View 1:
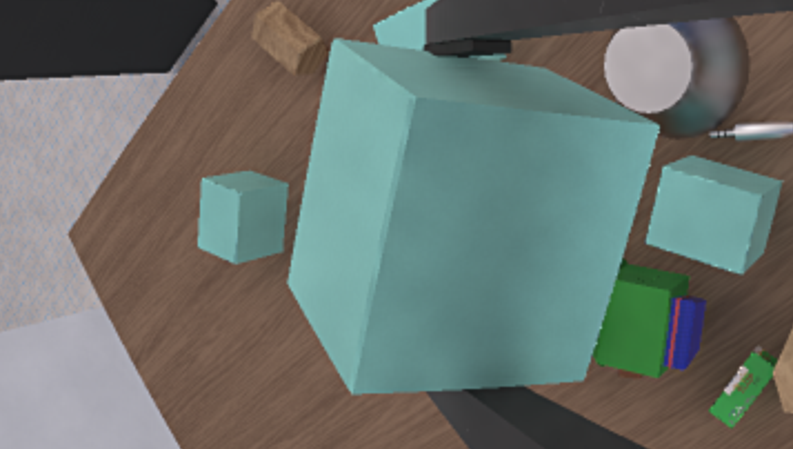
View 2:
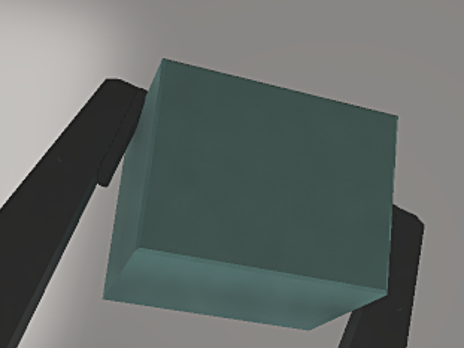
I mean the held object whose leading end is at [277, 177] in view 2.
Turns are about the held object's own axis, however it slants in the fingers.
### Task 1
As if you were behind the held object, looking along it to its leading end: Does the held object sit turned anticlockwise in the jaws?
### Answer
no
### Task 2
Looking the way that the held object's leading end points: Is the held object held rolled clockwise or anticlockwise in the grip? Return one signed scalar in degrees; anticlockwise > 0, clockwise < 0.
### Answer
-16
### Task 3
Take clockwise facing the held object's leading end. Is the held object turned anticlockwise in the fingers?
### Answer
yes
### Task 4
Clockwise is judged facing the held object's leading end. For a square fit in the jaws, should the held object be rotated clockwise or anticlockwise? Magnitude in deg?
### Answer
clockwise, 16°
